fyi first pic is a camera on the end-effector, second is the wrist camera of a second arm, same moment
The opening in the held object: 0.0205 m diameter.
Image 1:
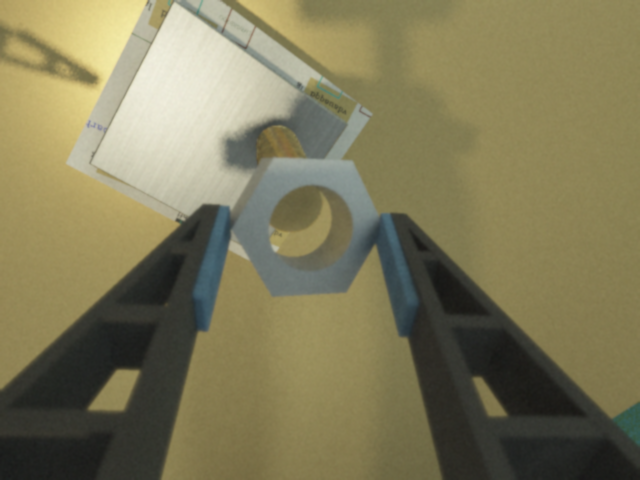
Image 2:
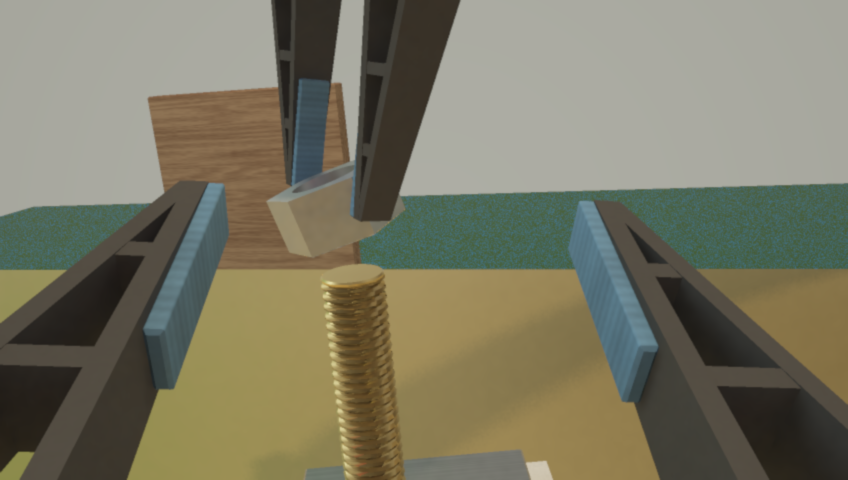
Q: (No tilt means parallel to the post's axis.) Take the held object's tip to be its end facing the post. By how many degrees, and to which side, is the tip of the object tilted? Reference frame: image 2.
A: 16.2° to the right
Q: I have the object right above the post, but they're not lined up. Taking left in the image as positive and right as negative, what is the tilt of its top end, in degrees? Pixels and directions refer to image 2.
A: 16.2°
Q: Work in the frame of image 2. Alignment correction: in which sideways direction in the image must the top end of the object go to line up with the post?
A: Right
